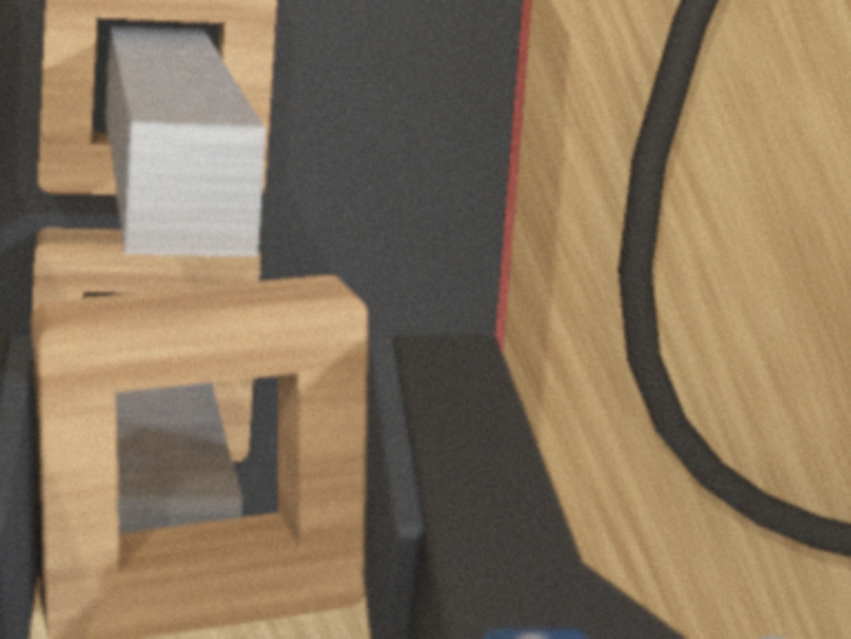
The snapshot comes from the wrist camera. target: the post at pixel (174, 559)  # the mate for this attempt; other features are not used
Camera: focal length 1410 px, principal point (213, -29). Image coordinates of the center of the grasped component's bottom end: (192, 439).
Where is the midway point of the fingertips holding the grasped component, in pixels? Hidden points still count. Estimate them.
(201, 424)
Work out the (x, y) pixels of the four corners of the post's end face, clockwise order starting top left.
(112, 497), (242, 497), (234, 619), (106, 620)
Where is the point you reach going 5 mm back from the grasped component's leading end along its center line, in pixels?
(205, 465)
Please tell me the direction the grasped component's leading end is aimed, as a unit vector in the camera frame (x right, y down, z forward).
[-0.23, -0.11, 0.97]
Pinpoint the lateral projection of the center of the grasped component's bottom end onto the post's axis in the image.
(176, 570)
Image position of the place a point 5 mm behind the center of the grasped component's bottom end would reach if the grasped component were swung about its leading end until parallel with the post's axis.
(198, 466)
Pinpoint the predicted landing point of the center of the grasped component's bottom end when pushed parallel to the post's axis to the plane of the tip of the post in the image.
(190, 429)
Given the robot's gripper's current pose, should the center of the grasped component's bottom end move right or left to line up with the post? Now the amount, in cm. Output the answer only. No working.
0.34 cm left
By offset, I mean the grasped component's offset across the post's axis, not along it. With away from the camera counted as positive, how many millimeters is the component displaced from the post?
-11.5 mm
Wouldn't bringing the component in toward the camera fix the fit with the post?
No
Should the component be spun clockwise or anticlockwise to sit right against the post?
clockwise
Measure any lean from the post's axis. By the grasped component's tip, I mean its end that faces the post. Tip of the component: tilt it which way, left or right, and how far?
7.3° to the right
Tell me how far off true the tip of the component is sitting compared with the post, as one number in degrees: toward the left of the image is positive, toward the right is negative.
7.3°
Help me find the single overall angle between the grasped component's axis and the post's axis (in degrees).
7.4
